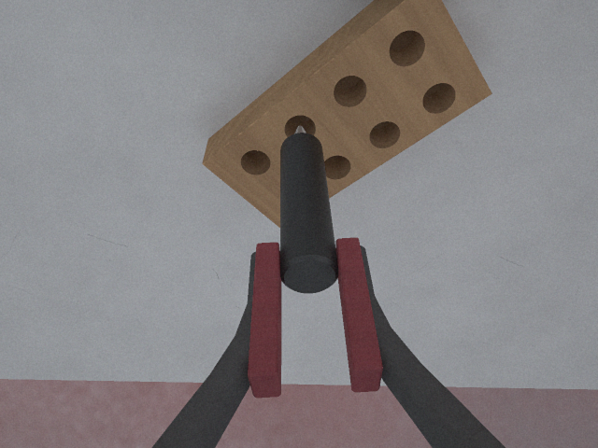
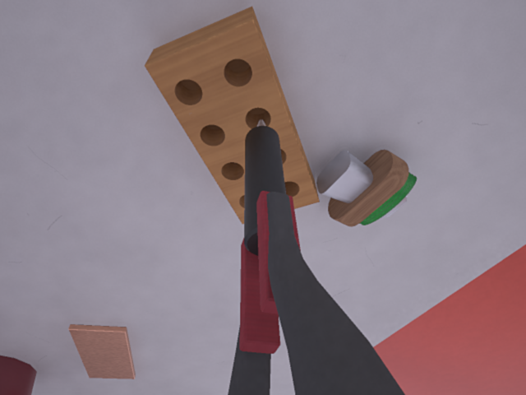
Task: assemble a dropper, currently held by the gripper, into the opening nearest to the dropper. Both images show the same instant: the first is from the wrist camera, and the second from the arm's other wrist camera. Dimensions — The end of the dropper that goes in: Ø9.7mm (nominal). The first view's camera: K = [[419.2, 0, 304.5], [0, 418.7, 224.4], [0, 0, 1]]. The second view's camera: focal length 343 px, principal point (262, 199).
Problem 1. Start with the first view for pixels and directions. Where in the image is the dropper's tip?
(300, 127)
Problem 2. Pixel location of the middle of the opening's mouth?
(300, 129)
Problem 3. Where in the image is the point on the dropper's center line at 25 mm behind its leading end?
(302, 163)
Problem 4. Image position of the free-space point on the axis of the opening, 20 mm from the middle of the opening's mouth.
(301, 157)
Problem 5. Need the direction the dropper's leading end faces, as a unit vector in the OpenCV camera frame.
[-0.04, -0.68, 0.73]
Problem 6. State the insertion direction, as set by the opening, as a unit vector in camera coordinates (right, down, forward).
[-0.04, -0.68, 0.73]
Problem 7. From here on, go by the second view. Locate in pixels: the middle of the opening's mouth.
(258, 119)
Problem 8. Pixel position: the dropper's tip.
(261, 121)
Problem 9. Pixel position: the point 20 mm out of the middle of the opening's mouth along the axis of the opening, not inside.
(259, 142)
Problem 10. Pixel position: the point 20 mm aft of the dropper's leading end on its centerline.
(262, 144)
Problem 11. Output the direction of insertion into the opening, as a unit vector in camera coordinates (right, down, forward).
[-0.03, -0.68, 0.73]
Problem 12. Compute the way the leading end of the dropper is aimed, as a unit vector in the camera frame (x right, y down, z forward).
[-0.03, -0.68, 0.73]
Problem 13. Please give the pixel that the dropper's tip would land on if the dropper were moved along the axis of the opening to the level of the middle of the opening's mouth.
(261, 120)
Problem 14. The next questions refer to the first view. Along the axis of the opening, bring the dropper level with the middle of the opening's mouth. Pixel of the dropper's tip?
(299, 126)
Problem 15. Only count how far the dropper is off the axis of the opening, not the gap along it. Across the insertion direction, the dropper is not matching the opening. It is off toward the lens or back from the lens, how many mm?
Toward the lens, 1.5 mm.
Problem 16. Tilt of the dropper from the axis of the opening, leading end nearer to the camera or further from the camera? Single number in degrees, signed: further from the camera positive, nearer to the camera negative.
0
